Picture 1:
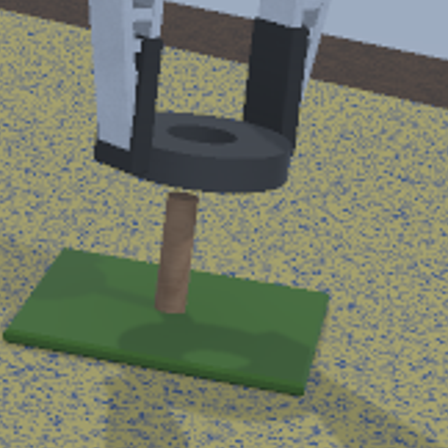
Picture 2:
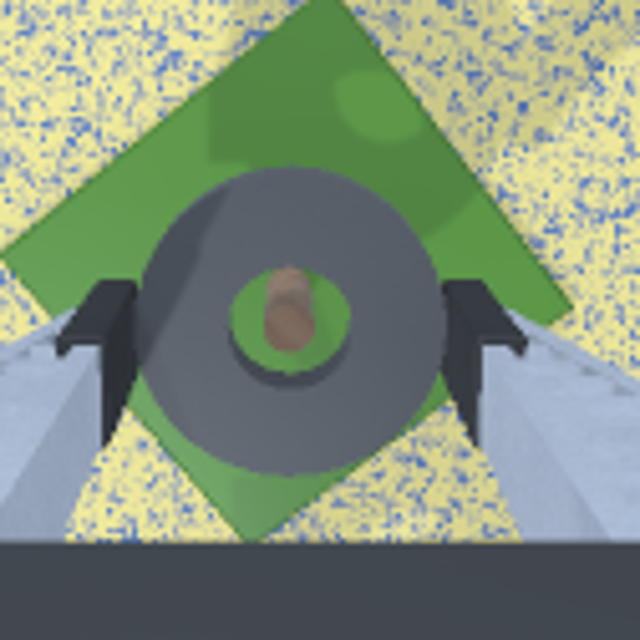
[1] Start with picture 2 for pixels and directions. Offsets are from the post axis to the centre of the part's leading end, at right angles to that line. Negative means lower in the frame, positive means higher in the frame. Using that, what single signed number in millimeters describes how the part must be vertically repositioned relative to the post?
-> -3.4 mm
